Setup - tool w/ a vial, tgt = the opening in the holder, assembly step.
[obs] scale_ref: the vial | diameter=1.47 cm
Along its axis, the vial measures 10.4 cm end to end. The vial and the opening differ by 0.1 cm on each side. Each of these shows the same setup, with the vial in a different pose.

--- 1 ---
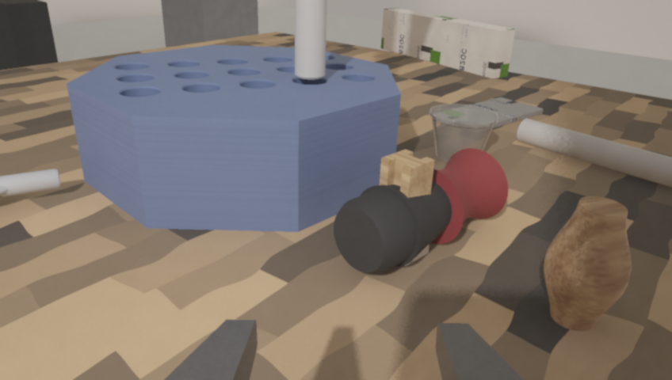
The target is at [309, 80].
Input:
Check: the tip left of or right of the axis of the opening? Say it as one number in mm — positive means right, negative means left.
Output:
0.0
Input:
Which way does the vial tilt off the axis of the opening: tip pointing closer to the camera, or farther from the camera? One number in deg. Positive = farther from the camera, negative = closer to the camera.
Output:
0.0

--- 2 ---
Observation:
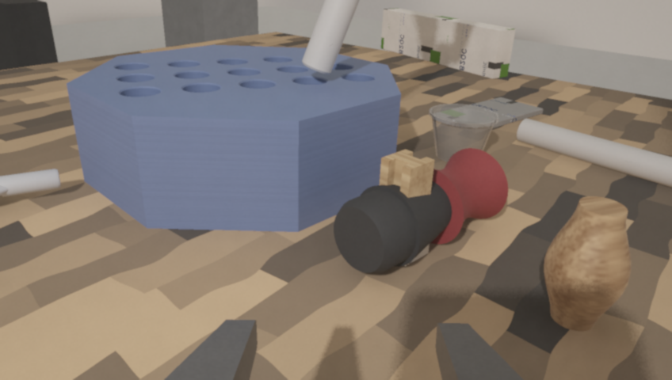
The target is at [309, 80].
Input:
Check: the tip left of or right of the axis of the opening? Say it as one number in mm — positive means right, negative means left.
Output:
+2.7
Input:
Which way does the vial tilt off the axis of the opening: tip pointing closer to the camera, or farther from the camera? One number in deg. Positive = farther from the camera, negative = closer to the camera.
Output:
-3.3

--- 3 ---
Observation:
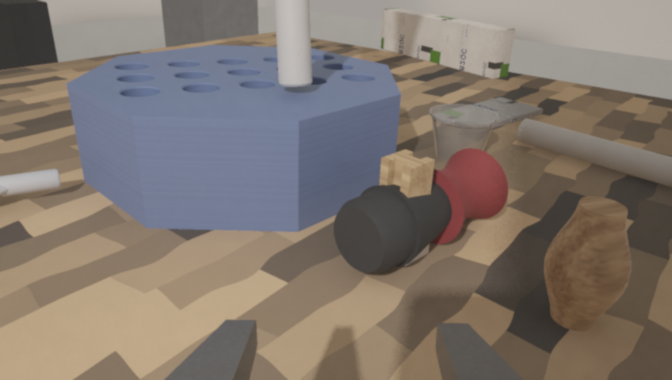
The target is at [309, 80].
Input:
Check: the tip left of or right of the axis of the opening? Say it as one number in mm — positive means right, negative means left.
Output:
-6.6
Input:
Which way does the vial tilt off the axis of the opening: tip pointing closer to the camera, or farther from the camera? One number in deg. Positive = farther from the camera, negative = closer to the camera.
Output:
-8.0

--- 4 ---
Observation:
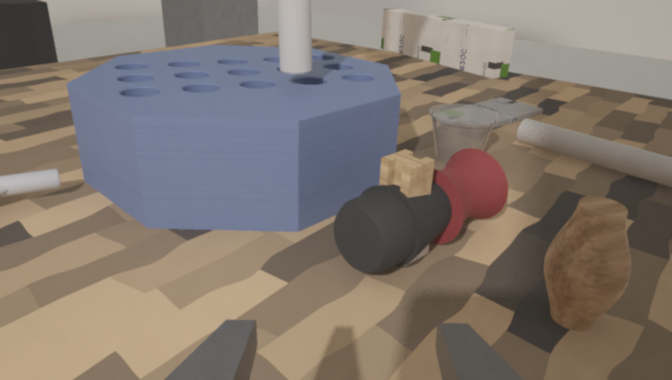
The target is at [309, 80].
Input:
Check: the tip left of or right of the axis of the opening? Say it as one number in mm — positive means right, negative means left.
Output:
-6.6
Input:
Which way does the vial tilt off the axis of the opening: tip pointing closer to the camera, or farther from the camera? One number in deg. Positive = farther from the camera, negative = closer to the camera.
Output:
-1.0

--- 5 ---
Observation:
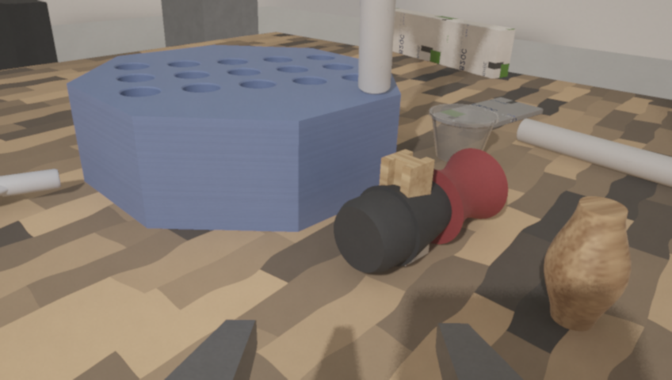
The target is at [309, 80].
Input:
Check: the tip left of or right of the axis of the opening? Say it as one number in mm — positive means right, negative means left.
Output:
+30.5
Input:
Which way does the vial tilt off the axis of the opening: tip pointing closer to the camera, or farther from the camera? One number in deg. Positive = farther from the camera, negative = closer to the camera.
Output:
+14.7

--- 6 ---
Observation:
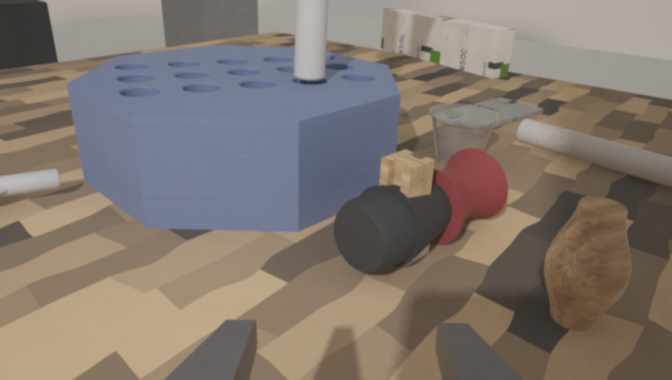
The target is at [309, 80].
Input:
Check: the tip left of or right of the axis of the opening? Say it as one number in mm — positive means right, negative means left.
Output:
-0.3
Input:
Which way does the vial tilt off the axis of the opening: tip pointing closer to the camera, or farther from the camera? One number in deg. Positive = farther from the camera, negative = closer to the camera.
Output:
-2.9
